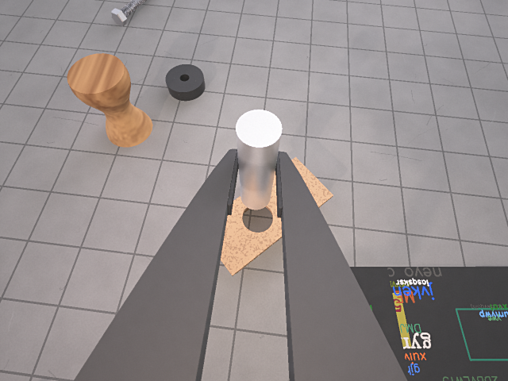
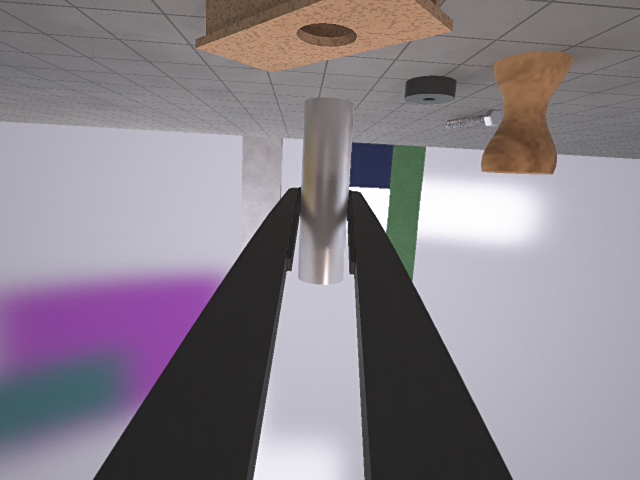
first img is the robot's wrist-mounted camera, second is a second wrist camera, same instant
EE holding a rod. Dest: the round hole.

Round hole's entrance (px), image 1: (257, 217)
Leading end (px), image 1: (255, 195)
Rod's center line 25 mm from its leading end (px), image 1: (256, 174)
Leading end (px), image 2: (329, 103)
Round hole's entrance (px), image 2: (326, 35)
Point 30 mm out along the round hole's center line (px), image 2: (321, 136)
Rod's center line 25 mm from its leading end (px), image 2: (325, 178)
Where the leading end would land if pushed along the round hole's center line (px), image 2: (332, 43)
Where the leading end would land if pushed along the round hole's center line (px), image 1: (255, 208)
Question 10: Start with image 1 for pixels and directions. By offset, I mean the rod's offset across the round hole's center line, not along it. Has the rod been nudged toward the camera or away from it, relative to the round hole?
Away from it
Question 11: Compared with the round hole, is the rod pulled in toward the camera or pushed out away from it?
Pushed out
